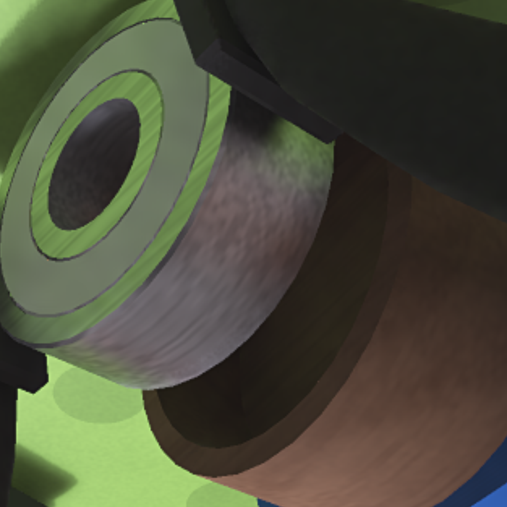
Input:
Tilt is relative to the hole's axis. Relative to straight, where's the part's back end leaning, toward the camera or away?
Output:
It's leaning toward the camera.

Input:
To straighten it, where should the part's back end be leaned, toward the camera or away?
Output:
It should be leaned away from the camera.

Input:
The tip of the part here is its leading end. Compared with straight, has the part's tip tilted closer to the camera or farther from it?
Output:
Farther from the camera.

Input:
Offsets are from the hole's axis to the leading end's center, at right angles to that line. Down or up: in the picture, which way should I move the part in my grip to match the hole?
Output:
down

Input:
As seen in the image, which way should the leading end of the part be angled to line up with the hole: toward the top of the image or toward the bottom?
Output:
top

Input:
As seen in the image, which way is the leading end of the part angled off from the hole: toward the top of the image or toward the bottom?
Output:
bottom

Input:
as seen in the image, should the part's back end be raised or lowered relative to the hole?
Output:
it should be lowered.

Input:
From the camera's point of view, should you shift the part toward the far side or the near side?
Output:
The near side

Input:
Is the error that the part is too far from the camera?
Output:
Yes

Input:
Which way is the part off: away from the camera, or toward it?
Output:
away
